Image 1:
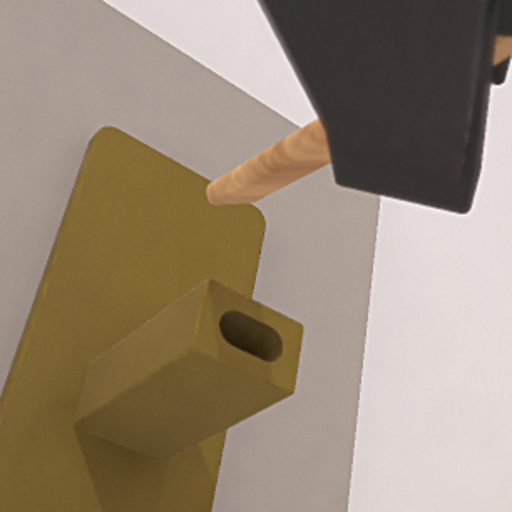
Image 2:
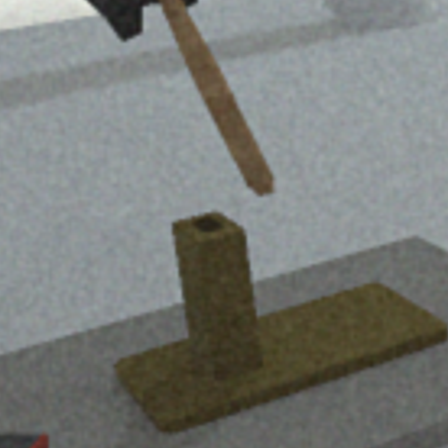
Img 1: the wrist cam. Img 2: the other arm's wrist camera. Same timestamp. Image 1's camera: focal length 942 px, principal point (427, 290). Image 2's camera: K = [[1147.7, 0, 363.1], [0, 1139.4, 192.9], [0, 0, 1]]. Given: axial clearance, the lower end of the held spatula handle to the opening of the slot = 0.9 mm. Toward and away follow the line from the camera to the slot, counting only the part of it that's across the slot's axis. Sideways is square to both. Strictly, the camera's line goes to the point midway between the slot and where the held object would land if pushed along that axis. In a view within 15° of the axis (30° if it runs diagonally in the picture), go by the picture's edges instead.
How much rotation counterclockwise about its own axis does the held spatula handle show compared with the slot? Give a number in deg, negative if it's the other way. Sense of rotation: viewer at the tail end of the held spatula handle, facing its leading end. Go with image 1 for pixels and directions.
29.3

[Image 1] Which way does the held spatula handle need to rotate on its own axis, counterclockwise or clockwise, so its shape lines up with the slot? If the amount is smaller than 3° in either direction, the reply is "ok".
clockwise

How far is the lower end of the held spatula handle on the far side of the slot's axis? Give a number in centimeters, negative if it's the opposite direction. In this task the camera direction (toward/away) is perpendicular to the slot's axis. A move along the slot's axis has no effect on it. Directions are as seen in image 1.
1.2

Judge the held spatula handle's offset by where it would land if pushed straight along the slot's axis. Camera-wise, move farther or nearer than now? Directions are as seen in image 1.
Nearer

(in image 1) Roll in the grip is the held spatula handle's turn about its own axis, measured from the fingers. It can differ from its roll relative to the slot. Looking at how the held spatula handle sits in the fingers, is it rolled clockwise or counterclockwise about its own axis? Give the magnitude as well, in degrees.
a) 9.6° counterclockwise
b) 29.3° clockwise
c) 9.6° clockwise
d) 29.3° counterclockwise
d

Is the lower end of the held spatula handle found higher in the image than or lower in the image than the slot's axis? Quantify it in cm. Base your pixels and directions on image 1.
higher, 2.0 cm

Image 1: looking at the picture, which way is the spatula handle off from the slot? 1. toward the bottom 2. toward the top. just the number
2

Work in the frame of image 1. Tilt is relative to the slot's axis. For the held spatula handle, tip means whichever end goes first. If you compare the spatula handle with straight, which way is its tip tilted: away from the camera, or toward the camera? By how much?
Away from the camera, 17.4 degrees

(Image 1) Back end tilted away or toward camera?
toward

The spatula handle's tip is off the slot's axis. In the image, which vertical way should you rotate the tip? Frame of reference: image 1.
Down

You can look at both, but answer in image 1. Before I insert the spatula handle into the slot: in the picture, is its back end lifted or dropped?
Dropped
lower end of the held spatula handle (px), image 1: (223, 197)
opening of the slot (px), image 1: (252, 336)
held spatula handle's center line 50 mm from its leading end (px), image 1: (394, 102)
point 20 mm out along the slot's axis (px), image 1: (332, 286)
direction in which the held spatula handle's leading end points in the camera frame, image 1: [-0.57, 0.14, 0.81]
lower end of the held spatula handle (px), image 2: (266, 193)
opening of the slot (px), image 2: (207, 225)
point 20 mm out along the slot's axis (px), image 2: (196, 149)
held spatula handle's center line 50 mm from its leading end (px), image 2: (182, 26)
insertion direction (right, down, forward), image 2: [0.09, 0.94, 0.32]
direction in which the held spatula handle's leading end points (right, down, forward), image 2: [0.39, 0.84, 0.37]
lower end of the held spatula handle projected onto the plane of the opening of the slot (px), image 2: (266, 196)
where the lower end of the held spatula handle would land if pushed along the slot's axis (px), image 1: (220, 200)
